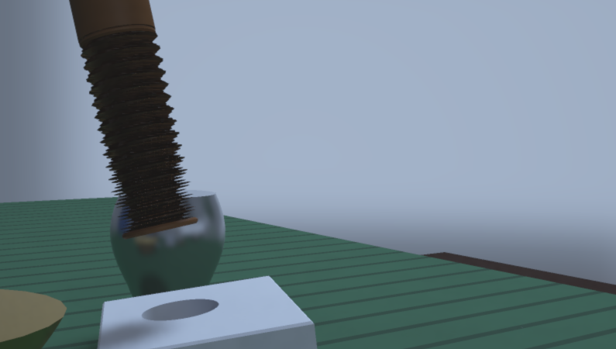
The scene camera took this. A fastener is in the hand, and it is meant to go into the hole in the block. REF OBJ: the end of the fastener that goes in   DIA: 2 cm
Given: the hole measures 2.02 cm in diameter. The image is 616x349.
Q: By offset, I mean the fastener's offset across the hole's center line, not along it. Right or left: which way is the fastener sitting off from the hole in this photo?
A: left

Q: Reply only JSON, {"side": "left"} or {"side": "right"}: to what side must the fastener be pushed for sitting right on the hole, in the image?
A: {"side": "right"}

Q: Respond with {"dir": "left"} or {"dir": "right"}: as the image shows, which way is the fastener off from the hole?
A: {"dir": "left"}

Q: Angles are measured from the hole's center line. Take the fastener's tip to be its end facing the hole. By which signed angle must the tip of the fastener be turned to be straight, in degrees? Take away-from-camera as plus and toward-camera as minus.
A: +8°

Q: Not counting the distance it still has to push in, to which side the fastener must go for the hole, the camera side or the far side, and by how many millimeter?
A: To the far side, 6 mm.

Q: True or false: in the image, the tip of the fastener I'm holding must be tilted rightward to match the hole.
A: False

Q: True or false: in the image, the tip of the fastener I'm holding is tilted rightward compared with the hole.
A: True

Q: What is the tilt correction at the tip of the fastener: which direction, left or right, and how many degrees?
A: Left, 5°
